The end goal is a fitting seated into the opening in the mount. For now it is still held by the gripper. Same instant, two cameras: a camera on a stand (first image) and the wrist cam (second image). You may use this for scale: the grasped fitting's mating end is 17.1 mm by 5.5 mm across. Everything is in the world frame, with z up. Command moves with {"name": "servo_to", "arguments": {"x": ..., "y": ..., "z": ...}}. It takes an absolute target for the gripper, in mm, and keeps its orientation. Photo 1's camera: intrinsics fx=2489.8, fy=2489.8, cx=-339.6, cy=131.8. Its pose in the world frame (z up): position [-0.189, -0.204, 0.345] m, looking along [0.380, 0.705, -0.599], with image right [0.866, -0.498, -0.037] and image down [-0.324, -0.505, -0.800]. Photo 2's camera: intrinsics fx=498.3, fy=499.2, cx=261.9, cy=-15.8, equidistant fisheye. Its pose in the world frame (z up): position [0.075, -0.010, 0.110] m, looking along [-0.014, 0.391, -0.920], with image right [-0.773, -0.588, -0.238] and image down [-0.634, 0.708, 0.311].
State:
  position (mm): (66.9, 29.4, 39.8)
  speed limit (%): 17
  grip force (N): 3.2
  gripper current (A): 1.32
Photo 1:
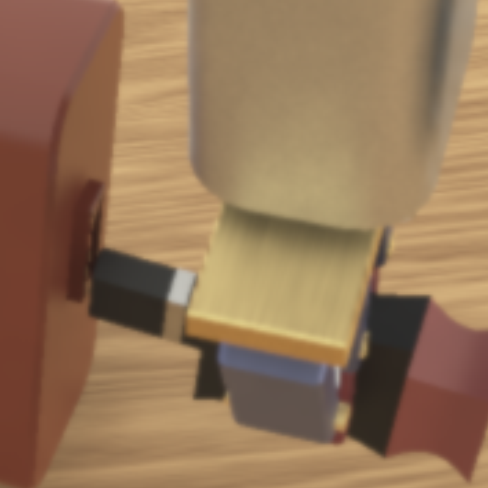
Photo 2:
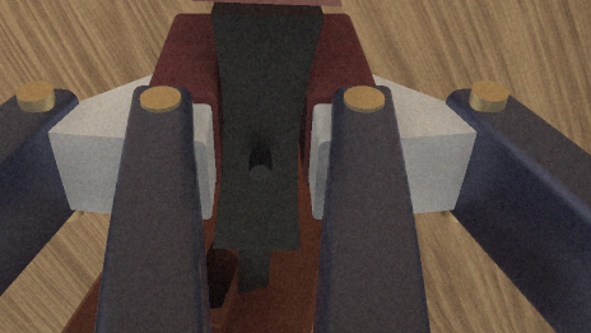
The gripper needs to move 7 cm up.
{"name": "servo_to", "arguments": {"x": 66.9, "y": 29.4, "z": 109.8}}
